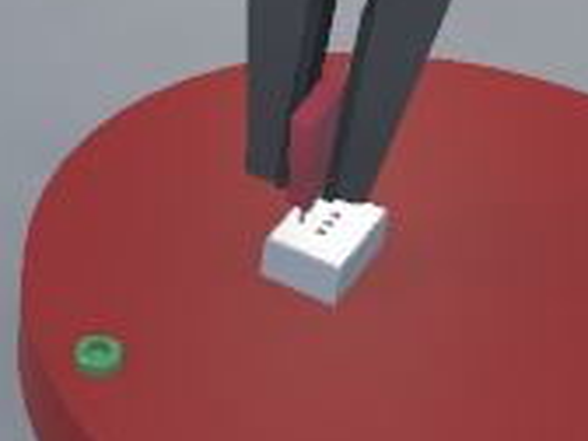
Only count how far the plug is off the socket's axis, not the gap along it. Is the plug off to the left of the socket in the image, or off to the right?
It's off to the left.

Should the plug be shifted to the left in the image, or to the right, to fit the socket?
It should be shifted to the right.

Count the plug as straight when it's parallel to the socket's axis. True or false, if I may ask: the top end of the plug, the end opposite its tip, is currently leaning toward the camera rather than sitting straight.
True

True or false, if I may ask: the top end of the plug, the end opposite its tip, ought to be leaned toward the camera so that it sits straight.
False

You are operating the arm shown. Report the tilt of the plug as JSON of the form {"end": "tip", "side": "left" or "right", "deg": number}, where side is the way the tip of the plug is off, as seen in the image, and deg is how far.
{"end": "tip", "side": "right", "deg": 2}
